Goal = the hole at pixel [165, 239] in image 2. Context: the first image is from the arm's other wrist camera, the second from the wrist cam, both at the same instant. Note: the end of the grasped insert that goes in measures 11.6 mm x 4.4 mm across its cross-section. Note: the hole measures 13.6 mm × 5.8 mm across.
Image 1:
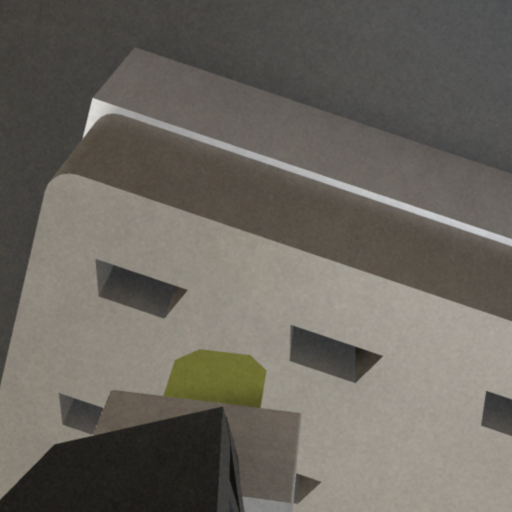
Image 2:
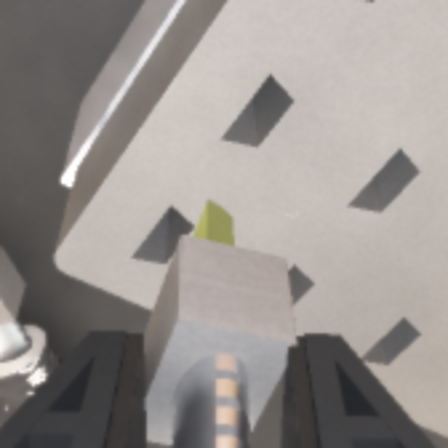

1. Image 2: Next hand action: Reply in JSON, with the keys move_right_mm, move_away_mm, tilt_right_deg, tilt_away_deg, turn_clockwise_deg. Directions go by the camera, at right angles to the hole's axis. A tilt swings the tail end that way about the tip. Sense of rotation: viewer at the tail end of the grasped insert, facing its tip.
{"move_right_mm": -6.9, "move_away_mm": 12.5, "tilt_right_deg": 0, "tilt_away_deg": 0, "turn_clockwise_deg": 15}
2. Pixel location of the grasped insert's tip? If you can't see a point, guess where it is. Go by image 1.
[224, 359]
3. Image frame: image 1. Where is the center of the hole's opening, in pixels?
[136, 291]
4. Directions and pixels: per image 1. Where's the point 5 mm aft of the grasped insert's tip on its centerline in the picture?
[219, 382]
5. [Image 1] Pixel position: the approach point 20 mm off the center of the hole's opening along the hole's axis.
[101, 373]
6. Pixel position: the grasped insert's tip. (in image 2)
[209, 217]
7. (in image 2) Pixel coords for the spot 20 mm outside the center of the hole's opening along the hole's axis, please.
[159, 328]
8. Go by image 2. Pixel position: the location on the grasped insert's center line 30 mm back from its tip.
[209, 378]
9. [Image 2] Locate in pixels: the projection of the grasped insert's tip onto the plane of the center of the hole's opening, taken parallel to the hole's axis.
[209, 180]
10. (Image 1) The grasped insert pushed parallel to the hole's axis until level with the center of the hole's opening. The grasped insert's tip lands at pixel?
[233, 322]
